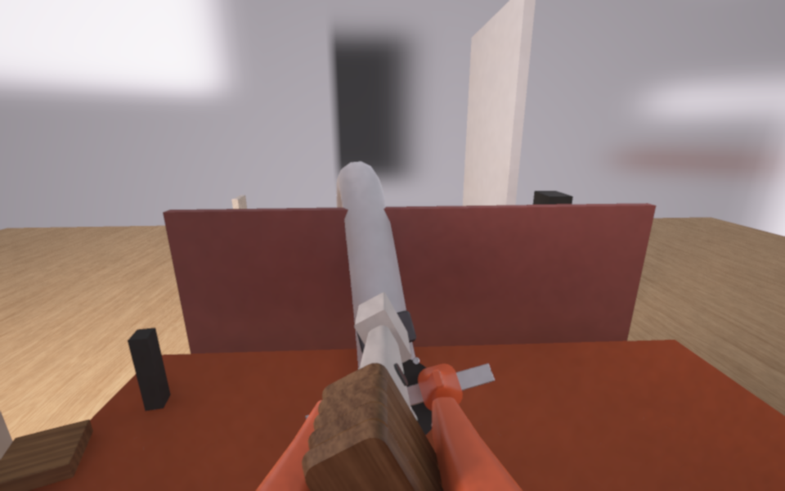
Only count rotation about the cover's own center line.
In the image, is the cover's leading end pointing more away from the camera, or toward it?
away
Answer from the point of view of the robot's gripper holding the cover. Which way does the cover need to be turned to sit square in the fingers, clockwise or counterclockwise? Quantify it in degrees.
clockwise, 28 degrees
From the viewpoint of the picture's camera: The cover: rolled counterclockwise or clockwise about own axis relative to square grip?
counterclockwise
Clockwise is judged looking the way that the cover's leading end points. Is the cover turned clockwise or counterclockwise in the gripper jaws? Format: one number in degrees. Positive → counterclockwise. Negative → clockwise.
28
